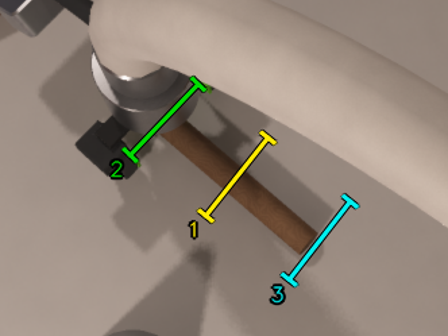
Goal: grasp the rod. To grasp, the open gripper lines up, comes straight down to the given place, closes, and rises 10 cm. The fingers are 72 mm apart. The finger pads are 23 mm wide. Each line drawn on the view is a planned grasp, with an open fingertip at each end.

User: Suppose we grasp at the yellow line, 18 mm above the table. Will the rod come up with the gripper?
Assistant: No.
